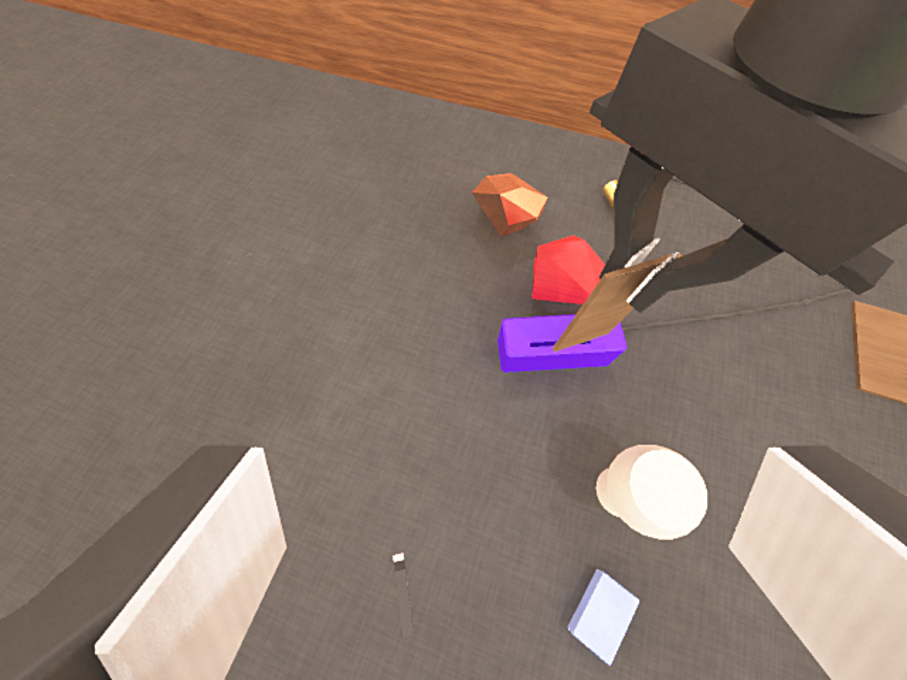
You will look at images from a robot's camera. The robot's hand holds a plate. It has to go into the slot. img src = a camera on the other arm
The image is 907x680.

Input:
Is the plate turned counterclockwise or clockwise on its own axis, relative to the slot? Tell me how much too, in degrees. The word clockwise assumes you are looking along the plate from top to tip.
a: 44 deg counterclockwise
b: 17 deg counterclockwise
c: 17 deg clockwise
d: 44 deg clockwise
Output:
b
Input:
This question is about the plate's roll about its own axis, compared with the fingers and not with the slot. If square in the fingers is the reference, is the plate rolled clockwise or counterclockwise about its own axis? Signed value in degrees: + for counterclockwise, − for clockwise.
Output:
-19
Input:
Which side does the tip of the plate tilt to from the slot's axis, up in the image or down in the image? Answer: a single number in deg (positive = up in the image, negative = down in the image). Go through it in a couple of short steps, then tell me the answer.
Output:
Tip at x=580, y=341
50 mm back along its center line: x=610, y=305
If it were straight, that would be at x=606, y=308
The difference has a component of 3.6 px up in the image
At about 1.44 px/mm, that's 3.6 / 1.44 = 2.5 mm
Its top leans asin(2.5 / 50) = 3° that way, so its tip points down in the image
So: -3
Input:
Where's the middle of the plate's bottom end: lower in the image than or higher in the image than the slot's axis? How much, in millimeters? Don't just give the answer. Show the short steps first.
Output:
Tip at x=580, y=341, slot at x=560, y=343
Gap along the axis ≈ 12.5 mm
Pushed straight in, it lands at x=575, y=347
Its miss has a component of 4.5 px down in the image
Scale that way ≈ 1.19 px/mm
Offset = 4.5 / 1.19 = 3.8 mm
So: lower, 3.8 mm
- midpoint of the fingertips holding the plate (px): x=630, y=285
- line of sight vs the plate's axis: 35 deg
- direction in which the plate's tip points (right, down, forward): [-0.06, 0.45, 0.89]
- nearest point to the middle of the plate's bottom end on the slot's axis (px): x=564, y=336
